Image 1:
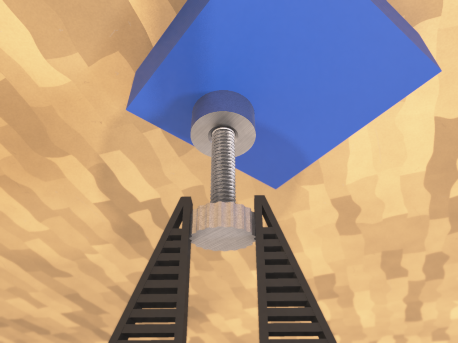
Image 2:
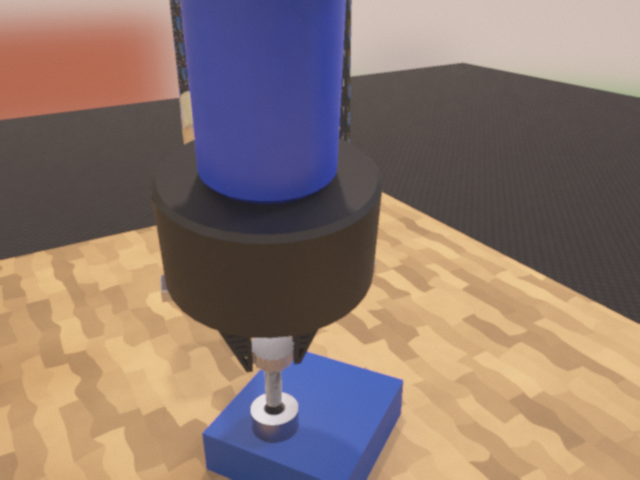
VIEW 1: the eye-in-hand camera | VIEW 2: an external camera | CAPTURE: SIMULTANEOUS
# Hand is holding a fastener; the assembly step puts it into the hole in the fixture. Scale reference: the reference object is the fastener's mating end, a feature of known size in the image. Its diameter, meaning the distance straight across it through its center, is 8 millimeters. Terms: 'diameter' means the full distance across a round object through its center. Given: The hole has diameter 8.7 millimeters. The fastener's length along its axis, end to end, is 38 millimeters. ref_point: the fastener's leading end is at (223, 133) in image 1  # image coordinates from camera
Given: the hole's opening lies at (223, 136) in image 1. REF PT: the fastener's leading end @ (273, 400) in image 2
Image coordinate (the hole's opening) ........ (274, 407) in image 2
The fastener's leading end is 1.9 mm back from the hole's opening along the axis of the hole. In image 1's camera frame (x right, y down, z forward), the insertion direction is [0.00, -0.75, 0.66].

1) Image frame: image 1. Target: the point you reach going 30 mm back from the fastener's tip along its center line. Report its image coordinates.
(222, 214)
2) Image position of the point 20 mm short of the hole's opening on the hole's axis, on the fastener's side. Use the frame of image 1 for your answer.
(222, 180)
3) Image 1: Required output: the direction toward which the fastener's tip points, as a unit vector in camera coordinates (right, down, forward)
[0.00, -0.85, 0.52]
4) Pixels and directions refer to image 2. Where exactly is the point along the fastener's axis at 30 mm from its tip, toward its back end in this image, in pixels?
(272, 357)
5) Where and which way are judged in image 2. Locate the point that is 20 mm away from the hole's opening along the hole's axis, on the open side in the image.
(272, 374)
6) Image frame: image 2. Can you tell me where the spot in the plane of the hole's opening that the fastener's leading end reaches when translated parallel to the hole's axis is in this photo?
(273, 403)
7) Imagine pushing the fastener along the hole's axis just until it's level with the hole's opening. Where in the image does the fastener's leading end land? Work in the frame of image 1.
(223, 130)
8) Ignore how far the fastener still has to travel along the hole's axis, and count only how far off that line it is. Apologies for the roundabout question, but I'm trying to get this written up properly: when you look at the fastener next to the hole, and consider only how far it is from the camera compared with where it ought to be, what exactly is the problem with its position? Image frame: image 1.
It's too close to the camera
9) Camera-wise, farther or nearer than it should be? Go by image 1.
Nearer
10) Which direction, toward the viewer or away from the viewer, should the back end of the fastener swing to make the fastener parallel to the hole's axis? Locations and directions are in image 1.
Toward
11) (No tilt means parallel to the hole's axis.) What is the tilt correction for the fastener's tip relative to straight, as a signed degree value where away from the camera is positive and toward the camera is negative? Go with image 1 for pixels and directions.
+10°
